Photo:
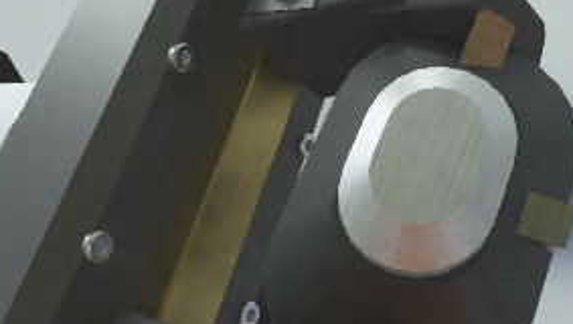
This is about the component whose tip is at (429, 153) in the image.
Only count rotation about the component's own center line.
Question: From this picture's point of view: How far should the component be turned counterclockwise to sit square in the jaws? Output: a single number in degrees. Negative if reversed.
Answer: 6
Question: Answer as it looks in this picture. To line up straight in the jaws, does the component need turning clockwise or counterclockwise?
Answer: counterclockwise
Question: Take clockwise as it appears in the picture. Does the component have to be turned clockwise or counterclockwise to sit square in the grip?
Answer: counterclockwise
